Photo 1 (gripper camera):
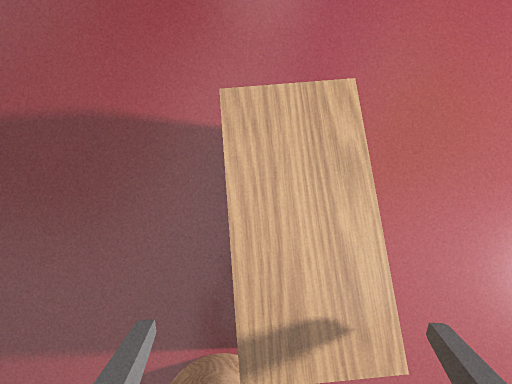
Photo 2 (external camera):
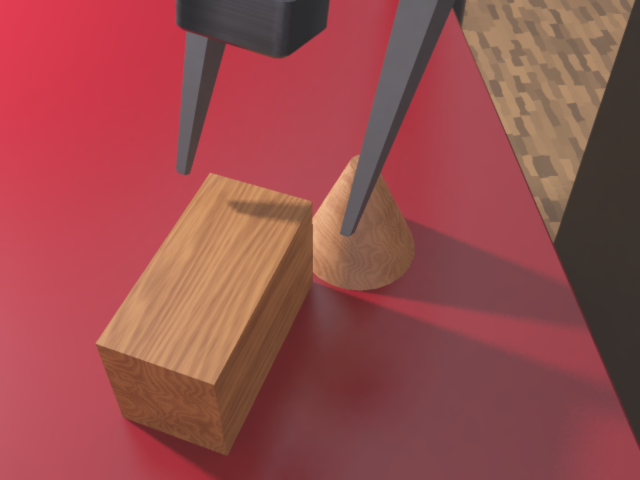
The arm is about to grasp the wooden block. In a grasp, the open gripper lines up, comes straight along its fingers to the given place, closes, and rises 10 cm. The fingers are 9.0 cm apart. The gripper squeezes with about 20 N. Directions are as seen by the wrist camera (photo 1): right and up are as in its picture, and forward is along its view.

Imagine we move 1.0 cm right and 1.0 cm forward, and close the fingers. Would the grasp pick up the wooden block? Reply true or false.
false

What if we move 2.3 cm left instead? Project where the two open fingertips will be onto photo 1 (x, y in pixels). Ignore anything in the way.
[84, 325] and [356, 328]

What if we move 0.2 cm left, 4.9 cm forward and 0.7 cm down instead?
[182, 299] and [369, 301]

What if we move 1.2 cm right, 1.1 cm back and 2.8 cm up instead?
[184, 246] and [486, 249]

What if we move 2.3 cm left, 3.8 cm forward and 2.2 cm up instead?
[129, 241] and [331, 243]

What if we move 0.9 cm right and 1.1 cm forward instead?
[189, 313] and [436, 315]

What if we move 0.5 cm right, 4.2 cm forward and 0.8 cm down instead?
[194, 306] and [390, 309]
